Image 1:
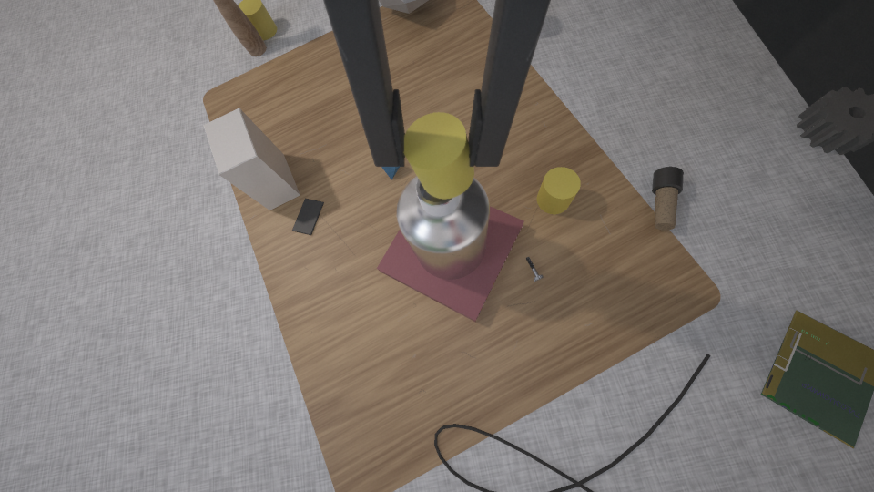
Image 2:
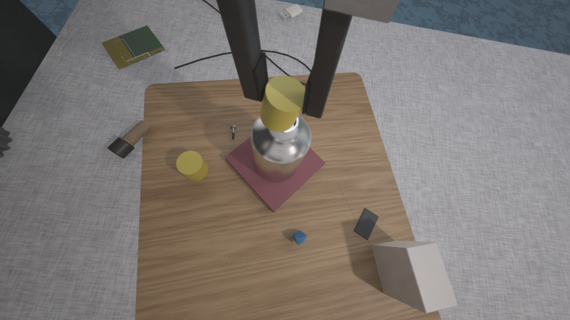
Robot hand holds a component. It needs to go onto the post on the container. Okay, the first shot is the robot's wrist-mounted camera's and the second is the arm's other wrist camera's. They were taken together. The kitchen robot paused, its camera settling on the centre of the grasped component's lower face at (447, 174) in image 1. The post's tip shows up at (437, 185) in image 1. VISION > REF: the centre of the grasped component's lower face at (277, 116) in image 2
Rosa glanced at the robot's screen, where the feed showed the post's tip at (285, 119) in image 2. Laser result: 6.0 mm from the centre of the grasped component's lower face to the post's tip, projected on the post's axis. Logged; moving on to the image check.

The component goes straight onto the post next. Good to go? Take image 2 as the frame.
Not yet. Swing the component's top 7° left, pivoting on its bottom. Shift the component 5.7 mm right and 1.8 mm farther from the camera. Then slide it straight on.
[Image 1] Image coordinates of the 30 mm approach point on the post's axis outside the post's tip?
(429, 149)
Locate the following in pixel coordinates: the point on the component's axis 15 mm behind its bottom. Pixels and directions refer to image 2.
(282, 104)
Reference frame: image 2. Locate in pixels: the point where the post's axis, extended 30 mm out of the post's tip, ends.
(290, 95)
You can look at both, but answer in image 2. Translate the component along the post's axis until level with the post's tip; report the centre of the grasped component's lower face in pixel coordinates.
(277, 120)
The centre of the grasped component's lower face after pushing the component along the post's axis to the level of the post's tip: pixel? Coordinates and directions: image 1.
(448, 180)
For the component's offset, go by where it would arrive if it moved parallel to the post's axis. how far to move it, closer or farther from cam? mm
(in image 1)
closer, 1.8 mm
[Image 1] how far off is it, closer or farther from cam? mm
farther, 1.8 mm
